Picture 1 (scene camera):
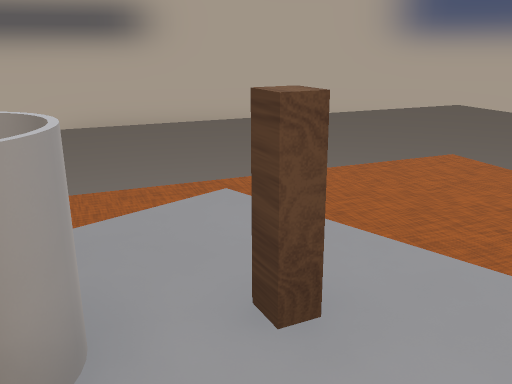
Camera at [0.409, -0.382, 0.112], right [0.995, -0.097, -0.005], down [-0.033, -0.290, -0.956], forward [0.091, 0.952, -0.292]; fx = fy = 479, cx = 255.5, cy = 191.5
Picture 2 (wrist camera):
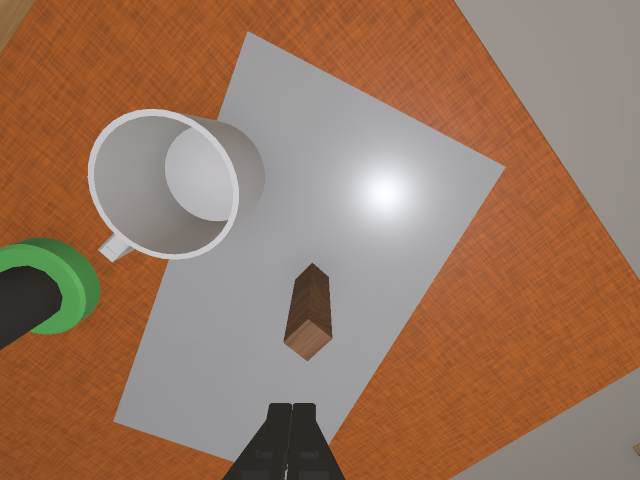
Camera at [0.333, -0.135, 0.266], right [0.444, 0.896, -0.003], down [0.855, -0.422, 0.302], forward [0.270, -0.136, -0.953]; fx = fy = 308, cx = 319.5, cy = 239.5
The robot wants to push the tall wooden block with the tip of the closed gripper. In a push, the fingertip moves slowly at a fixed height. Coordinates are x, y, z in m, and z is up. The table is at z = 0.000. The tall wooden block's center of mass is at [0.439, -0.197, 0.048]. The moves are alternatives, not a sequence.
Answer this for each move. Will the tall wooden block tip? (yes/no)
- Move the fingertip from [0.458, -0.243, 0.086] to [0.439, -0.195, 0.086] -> yes
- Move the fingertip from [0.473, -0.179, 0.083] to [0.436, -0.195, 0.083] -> yes
